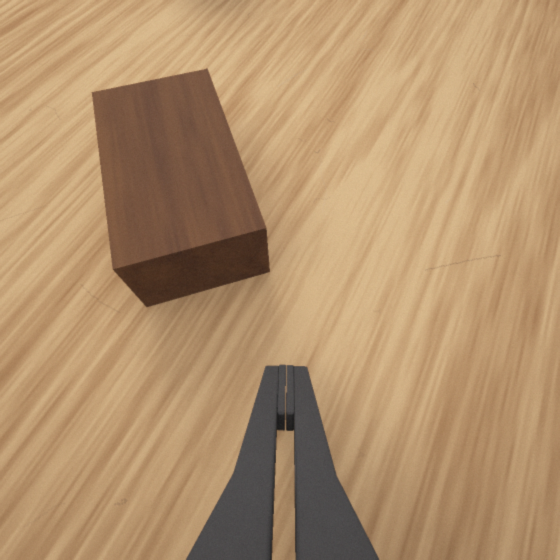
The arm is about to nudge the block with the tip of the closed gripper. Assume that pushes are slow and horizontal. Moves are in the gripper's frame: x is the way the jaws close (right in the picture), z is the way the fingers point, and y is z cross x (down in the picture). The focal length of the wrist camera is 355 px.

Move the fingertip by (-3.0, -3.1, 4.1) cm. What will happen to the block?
It slides along with almost no turn.
